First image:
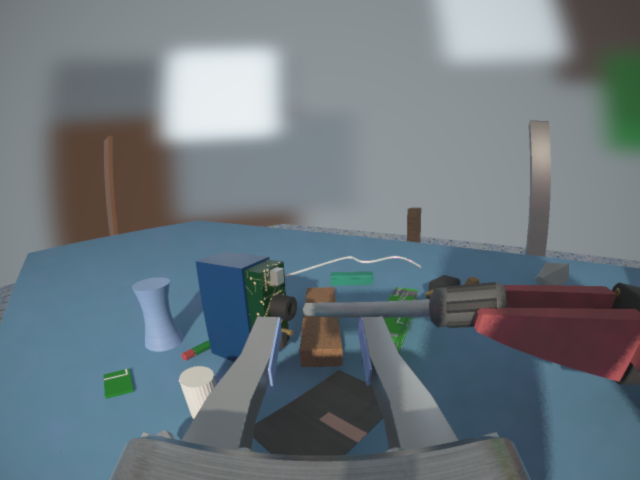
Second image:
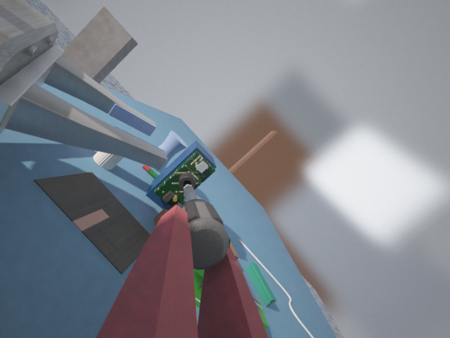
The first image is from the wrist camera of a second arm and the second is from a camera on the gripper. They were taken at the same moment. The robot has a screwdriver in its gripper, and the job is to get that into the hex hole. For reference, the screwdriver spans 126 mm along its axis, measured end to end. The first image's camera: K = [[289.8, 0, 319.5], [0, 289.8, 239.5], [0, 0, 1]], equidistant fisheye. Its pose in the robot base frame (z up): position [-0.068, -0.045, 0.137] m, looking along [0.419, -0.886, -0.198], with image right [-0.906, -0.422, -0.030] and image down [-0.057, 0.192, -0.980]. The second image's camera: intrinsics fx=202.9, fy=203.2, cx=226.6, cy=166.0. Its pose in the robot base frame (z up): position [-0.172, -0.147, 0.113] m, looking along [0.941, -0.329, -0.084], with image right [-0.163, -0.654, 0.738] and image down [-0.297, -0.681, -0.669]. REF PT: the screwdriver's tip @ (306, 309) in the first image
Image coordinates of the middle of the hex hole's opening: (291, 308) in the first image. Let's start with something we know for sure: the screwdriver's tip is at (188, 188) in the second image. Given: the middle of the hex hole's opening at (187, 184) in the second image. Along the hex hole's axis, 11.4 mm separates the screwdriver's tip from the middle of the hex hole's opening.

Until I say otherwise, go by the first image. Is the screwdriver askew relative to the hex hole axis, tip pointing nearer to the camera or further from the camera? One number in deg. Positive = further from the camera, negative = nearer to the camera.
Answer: 11

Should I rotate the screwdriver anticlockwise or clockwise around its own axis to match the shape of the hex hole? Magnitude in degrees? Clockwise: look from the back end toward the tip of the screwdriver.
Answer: Unclear from this view: somewhere between 3 degrees clockwise and 24 degrees anticlockwise. A closer look or another angle would help.

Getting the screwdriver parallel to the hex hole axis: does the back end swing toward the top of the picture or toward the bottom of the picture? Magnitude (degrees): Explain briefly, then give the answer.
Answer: Tip at (306, 309)
50 mm back along its center line: (374, 309)
If it were straight, that would be at (378, 321)
The difference has a component of 10.4 px toward the top of the picture
At about 1.63 px/mm, that's 10.4 / 1.63 = 6.4 mm
Its back end leans asin(6.4 / 50) = 7° that way, so its tip points toward the bottom of the picture
=> 7 degrees down

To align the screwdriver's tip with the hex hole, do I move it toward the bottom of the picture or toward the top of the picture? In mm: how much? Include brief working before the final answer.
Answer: Tip at (306, 309), hex hole at (291, 308)
Gap along the axis ≈ 11.4 mm
Pushed straight in, it lands at (291, 306)
Its miss has a component of 2.0 px toward the top of the picture
Scale that way ≈ 1.42 px/mm
Offset = 2.0 / 1.42 = 1.4 mm
=> 1.4 mm down
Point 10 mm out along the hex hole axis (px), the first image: (304, 311)
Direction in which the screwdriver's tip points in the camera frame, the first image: [-0.83, 0.12, 0.54]
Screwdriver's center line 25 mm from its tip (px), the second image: (189, 193)
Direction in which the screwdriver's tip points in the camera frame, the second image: [-0.24, -0.08, 0.97]
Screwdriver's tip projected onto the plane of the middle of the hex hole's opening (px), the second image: (188, 184)
